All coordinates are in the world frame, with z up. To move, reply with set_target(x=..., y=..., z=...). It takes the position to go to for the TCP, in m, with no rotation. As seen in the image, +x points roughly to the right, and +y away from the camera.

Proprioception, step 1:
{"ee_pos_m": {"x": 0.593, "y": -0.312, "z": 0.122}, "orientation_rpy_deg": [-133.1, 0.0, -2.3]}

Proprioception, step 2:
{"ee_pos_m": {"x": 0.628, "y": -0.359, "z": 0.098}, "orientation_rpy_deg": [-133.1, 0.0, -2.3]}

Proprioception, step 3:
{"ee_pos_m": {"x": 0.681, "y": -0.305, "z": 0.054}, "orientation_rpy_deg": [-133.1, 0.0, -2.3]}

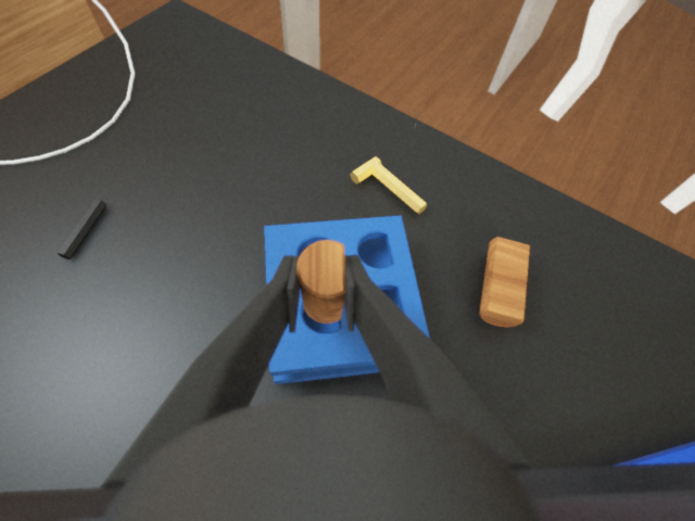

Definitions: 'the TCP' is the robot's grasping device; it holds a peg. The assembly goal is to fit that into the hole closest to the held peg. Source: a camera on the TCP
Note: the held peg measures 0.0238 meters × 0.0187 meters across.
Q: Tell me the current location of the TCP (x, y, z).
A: {"x": 0.681, "y": -0.305, "z": 0.054}
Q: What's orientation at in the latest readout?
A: [-133.1, 0.0, -2.3]
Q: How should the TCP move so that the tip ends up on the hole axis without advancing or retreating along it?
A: set_target(x=0.680, y=-0.306, z=0.054)
